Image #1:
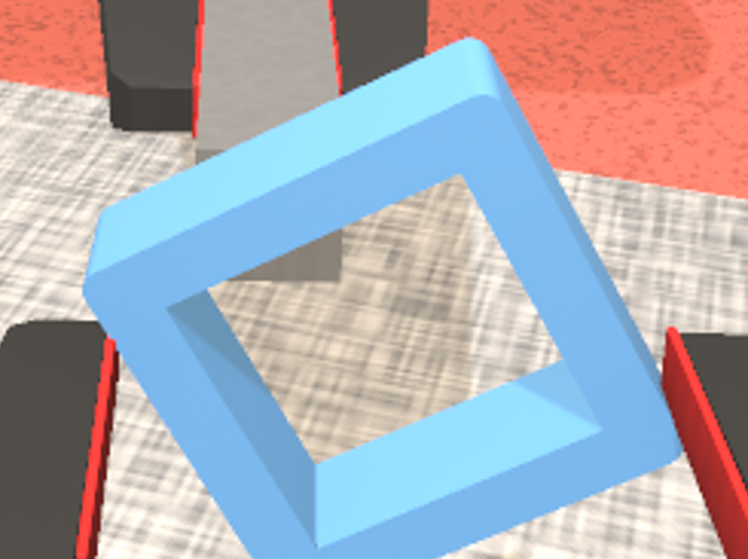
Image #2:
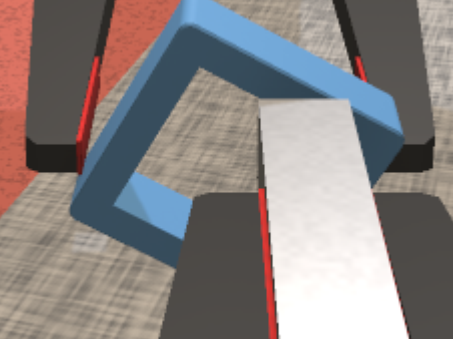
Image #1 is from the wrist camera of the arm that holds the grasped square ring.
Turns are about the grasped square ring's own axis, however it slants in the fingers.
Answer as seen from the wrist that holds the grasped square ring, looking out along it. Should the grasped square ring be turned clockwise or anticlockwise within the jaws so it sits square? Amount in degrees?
clockwise, 29°
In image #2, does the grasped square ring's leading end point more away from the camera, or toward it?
toward
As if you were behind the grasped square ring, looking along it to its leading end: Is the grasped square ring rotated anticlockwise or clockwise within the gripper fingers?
anticlockwise
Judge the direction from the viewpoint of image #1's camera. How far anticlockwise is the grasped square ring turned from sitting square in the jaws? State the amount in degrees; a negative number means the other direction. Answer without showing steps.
29
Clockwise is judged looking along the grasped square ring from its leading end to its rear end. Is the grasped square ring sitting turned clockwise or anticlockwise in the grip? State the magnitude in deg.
clockwise, 29°
